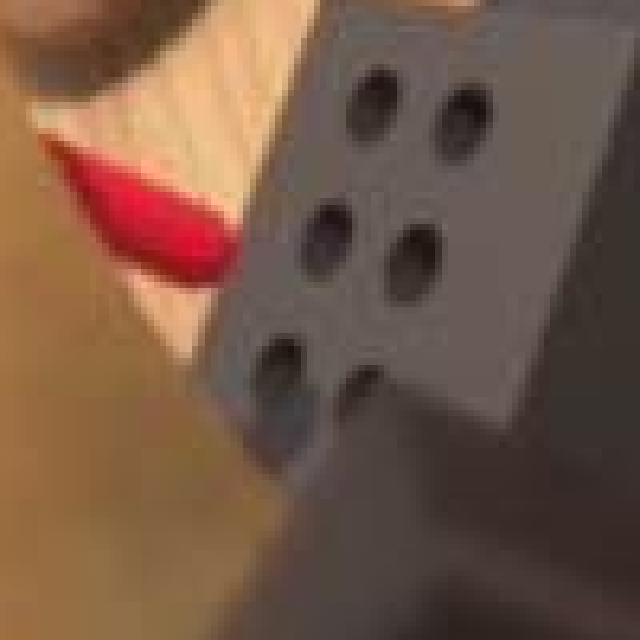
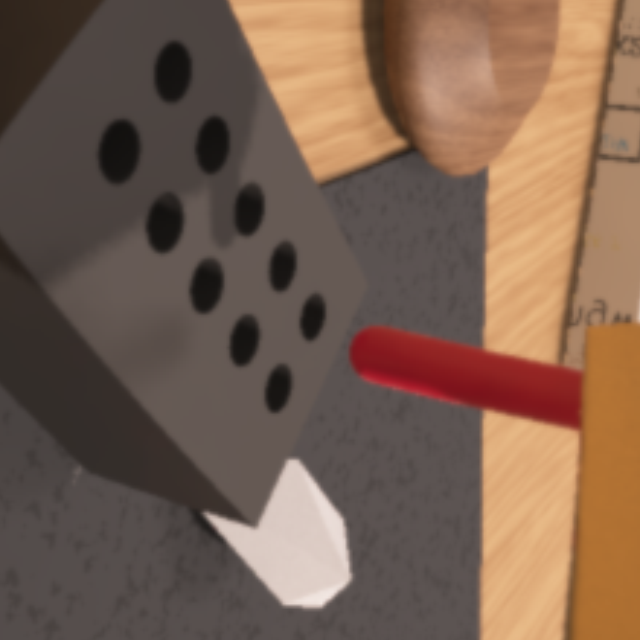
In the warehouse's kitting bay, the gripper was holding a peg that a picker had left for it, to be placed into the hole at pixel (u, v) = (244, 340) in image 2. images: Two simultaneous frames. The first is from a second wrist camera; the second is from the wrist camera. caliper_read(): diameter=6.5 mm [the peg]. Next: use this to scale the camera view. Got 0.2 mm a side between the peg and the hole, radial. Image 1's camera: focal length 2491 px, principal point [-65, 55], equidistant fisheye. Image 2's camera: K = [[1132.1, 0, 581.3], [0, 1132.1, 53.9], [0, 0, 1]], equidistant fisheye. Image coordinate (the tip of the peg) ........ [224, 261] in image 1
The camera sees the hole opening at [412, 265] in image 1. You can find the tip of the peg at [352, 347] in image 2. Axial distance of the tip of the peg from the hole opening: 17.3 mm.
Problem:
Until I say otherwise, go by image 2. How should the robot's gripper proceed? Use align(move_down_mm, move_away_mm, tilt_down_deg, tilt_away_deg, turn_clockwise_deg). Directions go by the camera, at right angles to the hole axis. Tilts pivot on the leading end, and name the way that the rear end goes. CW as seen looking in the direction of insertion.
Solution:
align(1.9, 4.5, -2, -2, 0)

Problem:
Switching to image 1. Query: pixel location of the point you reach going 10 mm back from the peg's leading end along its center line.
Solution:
[121, 215]

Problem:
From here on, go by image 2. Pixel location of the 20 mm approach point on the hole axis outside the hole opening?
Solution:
[388, 371]

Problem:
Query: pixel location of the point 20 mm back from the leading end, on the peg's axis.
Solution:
[518, 387]

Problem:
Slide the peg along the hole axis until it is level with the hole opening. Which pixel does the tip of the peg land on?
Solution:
[228, 320]

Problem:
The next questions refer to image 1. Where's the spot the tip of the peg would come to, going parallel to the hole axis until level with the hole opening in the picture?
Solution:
[394, 325]
